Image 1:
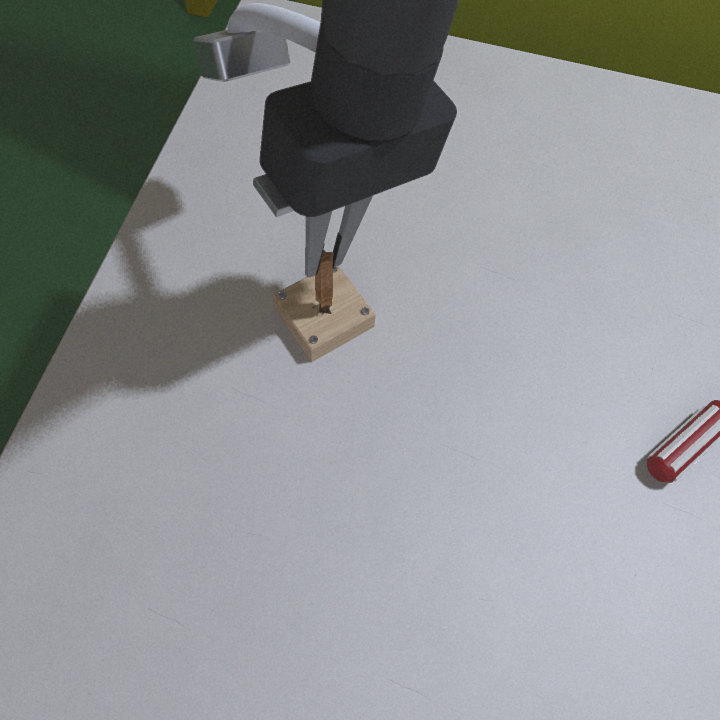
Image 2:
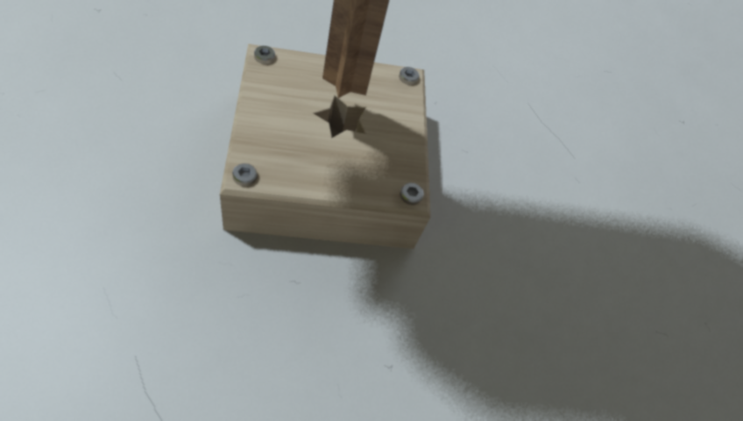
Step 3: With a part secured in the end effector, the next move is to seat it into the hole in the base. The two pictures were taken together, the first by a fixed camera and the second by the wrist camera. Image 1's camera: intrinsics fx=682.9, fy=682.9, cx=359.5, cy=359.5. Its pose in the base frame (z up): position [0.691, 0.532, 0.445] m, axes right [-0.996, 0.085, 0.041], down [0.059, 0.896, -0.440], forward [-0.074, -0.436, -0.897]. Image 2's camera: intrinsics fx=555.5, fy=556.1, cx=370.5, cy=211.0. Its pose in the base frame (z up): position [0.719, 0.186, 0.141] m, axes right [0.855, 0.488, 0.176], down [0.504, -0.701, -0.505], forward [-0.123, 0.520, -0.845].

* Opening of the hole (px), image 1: (322, 307)
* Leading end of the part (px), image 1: (324, 301)
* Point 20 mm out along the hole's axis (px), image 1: (322, 292)
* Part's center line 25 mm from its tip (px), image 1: (324, 281)
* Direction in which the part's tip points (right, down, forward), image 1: [-0.04, 0.44, 0.90]
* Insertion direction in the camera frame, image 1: [-0.04, 0.44, 0.90]
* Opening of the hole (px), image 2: (342, 117)
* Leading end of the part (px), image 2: (346, 82)
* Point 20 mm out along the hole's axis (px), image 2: (353, 65)
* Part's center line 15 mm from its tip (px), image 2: (355, 39)
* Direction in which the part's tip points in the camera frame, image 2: [-0.18, 0.50, 0.85]
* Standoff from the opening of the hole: 0.0116 m
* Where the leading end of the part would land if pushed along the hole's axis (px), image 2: (340, 111)
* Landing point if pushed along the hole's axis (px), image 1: (325, 309)

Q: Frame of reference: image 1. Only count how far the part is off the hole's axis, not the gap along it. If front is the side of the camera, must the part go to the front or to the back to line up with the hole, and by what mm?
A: To the back, 1.5 mm.

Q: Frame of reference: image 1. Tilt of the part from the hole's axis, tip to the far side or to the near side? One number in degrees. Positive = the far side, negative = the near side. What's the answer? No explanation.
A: 0
